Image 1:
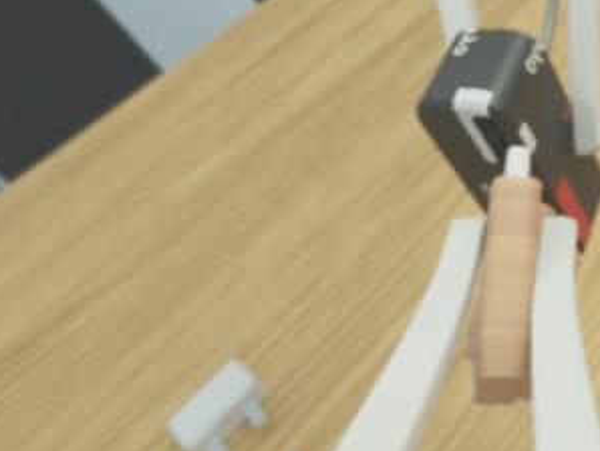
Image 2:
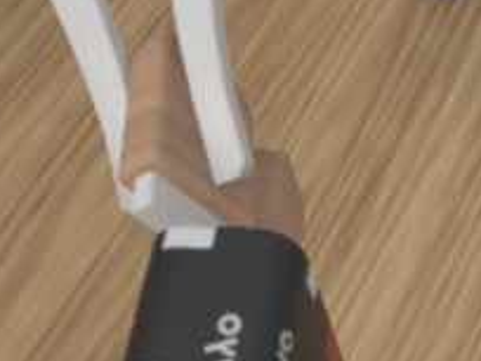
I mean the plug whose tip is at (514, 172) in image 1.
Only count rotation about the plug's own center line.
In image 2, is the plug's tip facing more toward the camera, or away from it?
toward
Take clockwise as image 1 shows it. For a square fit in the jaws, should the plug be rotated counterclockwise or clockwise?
counterclockwise
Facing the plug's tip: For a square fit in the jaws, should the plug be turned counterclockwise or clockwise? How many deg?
11° clockwise
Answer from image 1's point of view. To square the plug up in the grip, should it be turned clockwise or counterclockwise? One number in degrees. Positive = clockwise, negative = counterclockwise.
-11
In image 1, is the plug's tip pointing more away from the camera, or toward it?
away
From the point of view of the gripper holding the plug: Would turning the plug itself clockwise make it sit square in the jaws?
no
